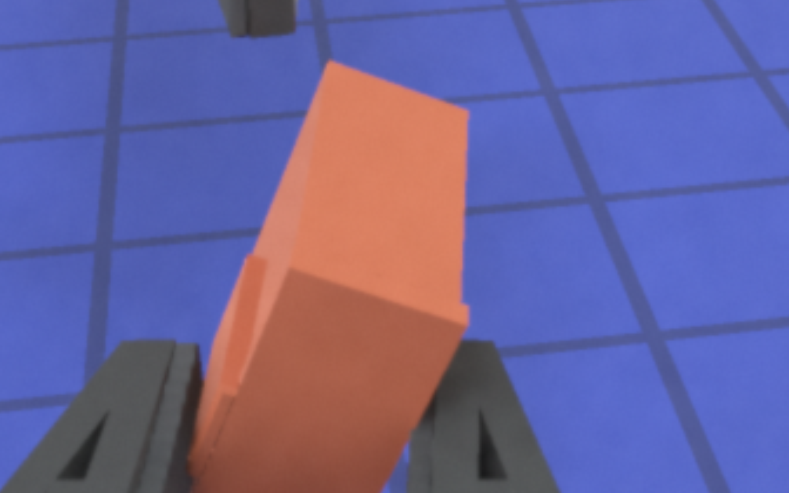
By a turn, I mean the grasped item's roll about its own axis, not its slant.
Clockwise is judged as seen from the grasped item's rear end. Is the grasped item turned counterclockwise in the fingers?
no
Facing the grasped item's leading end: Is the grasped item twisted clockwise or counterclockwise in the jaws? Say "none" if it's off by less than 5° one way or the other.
counterclockwise
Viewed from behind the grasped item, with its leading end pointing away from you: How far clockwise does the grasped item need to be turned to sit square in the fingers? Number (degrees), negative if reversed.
-22.4
